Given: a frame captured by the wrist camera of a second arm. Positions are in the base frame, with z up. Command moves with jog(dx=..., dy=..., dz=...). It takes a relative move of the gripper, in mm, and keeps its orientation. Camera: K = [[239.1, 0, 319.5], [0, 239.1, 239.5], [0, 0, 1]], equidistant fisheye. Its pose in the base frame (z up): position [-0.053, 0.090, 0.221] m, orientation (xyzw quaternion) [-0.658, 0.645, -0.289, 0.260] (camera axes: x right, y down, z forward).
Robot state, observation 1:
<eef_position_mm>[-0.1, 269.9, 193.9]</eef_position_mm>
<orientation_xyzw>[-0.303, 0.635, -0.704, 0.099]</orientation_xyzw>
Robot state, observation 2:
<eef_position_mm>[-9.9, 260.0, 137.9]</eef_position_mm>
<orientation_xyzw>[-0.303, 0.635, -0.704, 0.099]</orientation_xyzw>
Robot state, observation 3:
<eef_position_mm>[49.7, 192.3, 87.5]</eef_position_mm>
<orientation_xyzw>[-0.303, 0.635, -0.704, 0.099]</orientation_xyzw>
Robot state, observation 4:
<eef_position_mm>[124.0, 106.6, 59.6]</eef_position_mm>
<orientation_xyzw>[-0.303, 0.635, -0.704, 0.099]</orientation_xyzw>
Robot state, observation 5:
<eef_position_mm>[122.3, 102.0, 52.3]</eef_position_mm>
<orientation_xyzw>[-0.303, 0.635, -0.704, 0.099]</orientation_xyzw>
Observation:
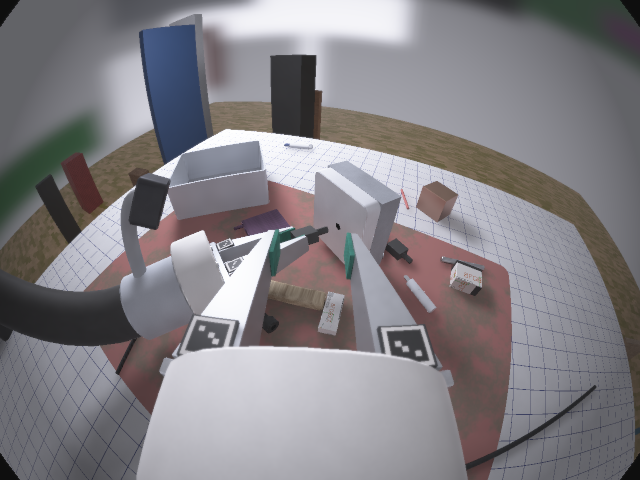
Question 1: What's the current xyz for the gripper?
[122.3, 102.0, 52.3]
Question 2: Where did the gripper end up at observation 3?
[49.7, 192.3, 87.5]
